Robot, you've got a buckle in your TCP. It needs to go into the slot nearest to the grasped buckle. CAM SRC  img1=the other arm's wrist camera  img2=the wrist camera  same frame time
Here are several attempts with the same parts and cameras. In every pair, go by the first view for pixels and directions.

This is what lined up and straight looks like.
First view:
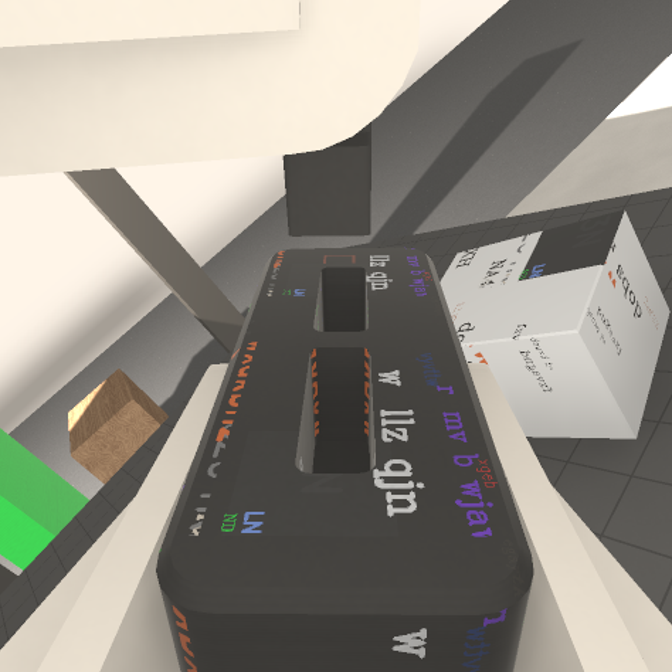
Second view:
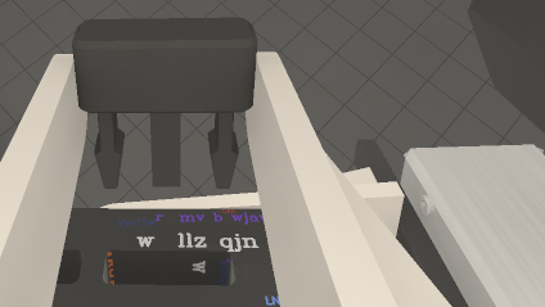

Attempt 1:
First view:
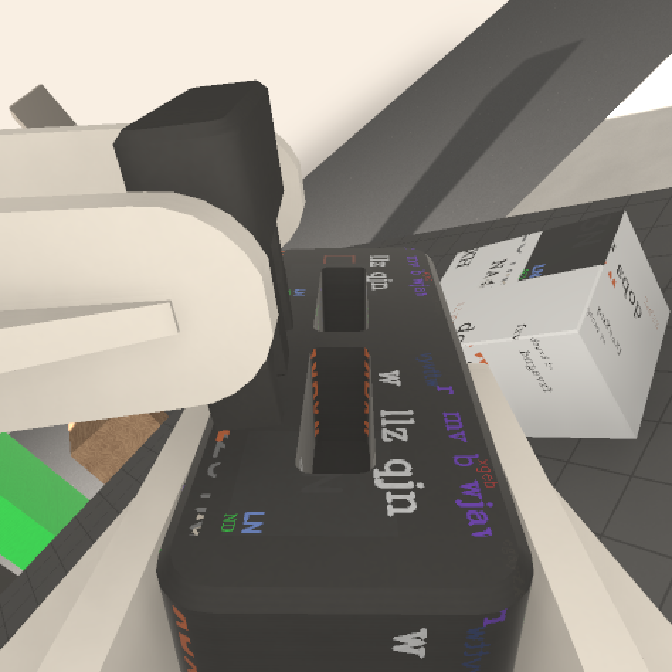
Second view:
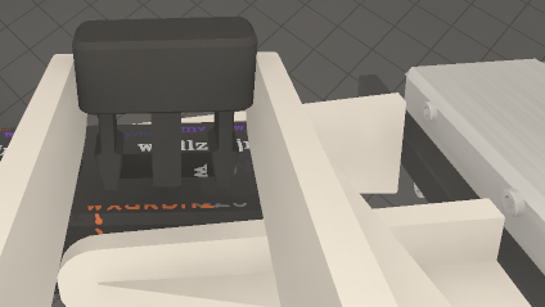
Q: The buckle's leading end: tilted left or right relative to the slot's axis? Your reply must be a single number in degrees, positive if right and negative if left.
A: 5
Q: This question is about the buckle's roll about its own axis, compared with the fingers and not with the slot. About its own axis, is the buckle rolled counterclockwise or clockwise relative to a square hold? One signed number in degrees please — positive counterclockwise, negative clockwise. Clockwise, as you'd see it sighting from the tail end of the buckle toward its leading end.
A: 2
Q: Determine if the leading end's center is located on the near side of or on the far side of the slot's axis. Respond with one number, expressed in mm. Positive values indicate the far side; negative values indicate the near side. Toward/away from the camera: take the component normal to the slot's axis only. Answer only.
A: 2
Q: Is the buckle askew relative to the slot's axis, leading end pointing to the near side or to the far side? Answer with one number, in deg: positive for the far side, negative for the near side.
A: 1
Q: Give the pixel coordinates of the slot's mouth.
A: (338, 399)

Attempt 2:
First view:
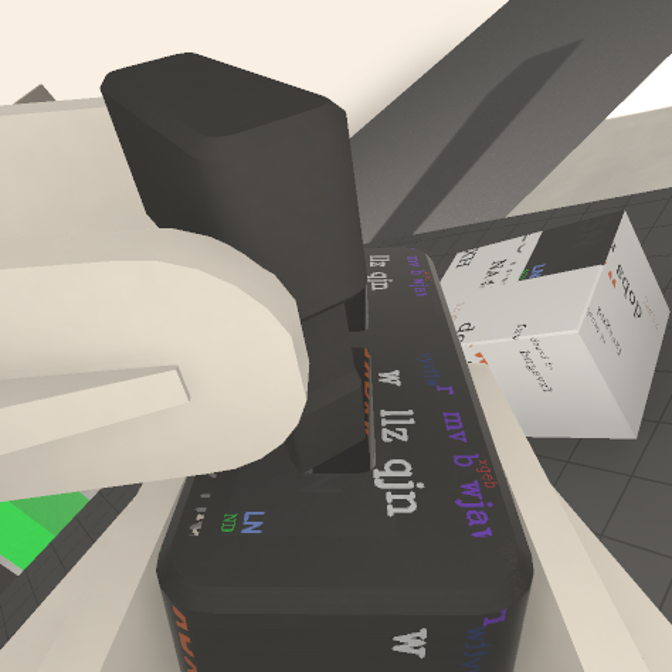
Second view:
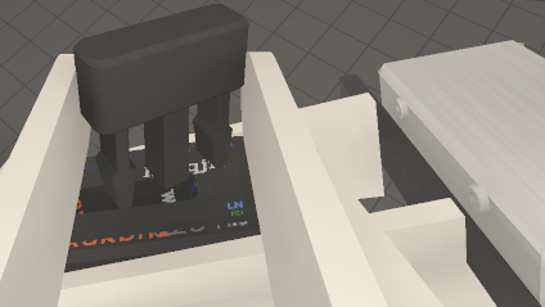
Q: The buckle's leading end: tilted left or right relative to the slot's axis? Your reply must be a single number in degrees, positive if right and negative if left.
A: 8
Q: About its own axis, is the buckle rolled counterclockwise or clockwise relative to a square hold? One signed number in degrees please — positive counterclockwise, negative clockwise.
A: 32
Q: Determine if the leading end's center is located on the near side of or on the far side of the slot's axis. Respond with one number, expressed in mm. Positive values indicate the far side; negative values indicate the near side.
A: -9
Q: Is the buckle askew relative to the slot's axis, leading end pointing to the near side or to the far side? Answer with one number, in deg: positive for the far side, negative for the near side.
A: 9
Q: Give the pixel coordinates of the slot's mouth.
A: (338, 399)

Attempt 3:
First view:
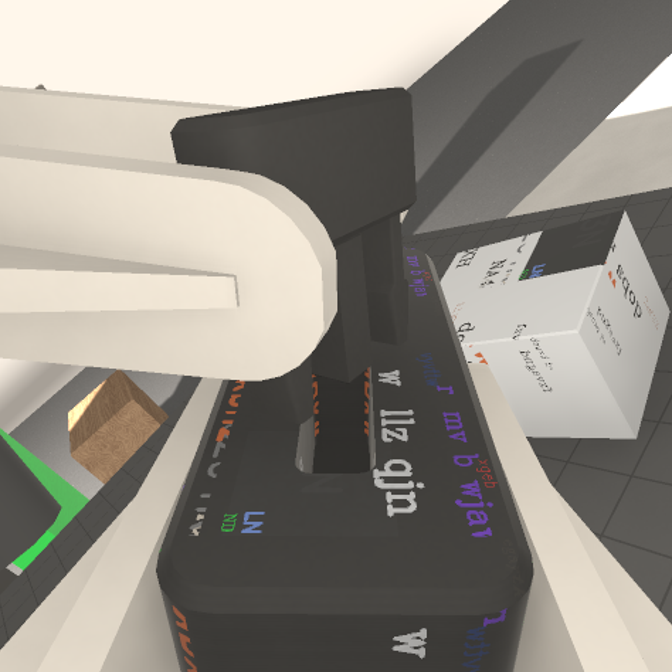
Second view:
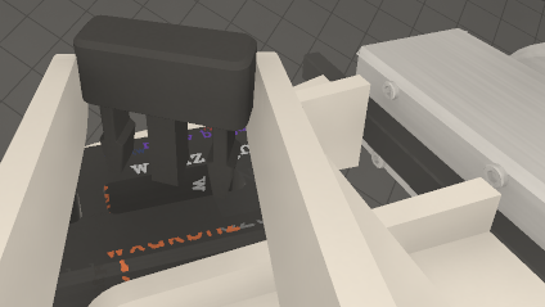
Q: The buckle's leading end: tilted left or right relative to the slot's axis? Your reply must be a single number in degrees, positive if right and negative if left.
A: 5
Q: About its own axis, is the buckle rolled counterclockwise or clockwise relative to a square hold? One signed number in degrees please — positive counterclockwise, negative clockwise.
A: -18
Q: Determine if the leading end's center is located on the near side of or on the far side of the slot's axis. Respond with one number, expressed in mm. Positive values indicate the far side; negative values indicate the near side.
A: 1
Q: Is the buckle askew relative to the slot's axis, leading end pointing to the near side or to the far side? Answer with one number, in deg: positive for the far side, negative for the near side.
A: -4
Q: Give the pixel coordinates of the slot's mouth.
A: (338, 399)

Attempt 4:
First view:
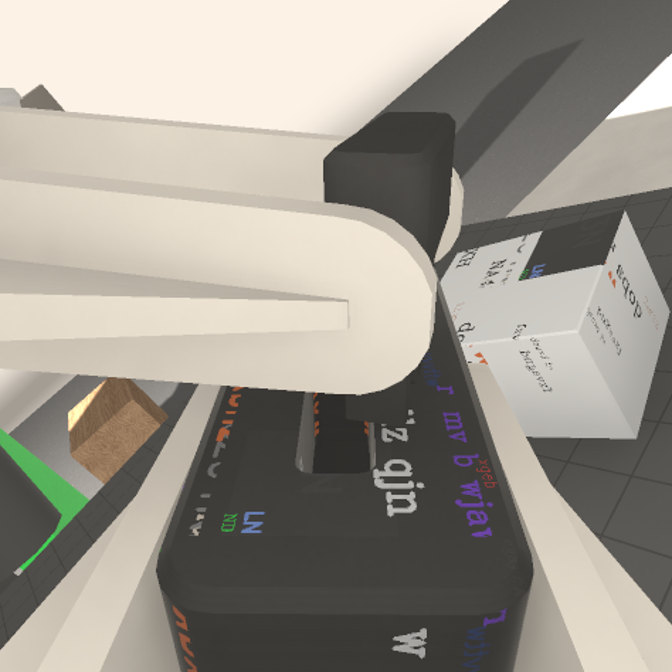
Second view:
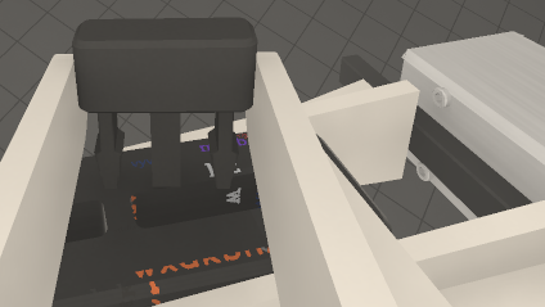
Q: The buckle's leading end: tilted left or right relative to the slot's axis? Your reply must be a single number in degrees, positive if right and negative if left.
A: 0
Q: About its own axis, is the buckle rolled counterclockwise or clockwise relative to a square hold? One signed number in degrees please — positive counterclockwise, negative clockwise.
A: 0
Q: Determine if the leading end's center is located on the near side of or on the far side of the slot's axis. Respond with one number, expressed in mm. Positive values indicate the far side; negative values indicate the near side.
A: 6
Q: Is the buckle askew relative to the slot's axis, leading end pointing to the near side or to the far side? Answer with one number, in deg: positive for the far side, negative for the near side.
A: 0
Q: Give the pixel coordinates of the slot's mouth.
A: (338, 399)

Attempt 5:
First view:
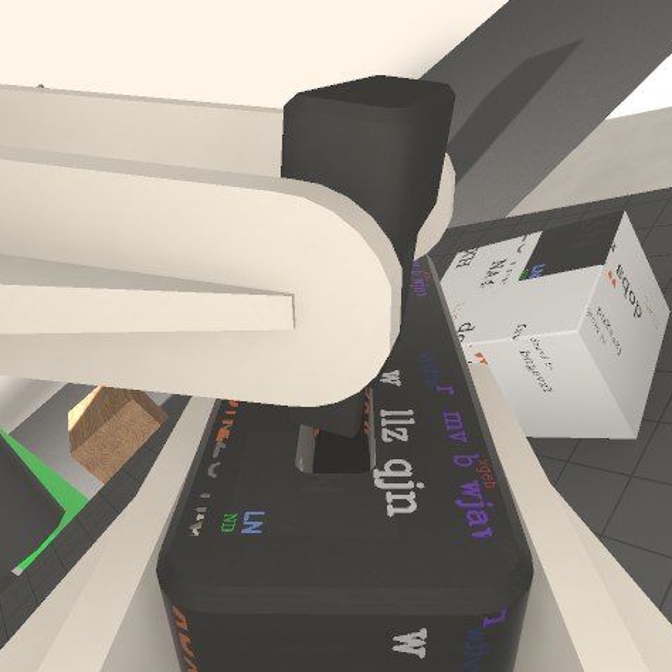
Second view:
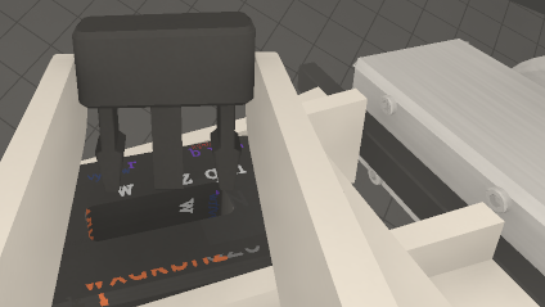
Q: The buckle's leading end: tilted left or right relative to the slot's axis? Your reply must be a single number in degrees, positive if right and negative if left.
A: -7
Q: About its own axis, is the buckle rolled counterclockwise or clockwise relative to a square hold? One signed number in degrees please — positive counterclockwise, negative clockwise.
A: 0
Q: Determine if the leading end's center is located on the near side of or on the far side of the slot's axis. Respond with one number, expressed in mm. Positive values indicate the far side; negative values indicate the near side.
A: -3
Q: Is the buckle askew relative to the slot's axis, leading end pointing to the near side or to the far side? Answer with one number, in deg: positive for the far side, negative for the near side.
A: 1
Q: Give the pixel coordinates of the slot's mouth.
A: (338, 399)
